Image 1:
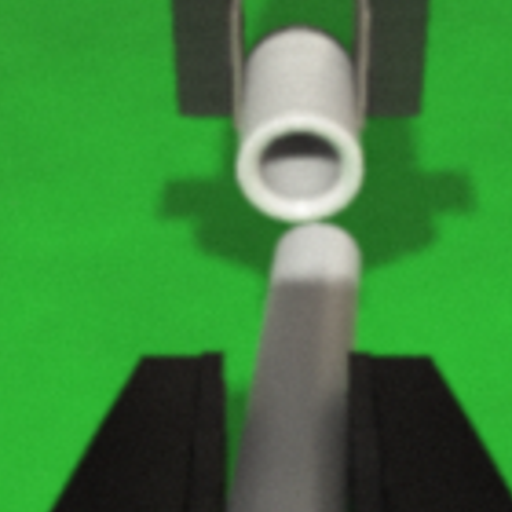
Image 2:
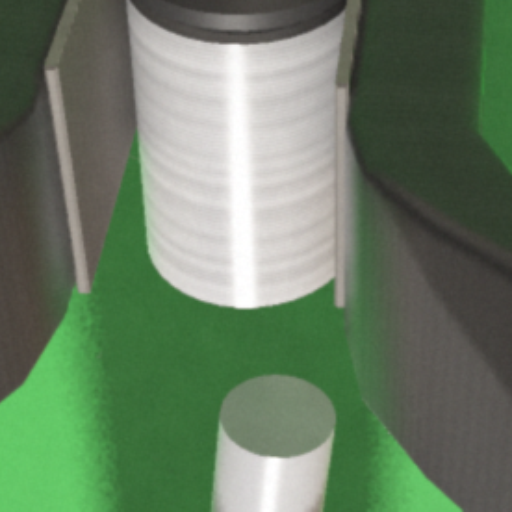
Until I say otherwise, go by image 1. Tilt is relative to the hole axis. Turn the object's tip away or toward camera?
toward

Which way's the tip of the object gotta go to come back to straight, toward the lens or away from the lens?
Toward

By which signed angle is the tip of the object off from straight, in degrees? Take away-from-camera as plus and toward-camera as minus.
+5°

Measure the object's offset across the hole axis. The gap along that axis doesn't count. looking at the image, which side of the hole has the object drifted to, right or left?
right

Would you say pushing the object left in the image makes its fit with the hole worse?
No

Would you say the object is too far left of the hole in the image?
No

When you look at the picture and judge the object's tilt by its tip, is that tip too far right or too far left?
The tip is too far right.

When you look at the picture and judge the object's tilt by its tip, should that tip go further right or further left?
The tip should go further left.

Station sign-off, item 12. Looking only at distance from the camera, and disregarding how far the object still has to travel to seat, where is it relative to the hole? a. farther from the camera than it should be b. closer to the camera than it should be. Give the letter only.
b
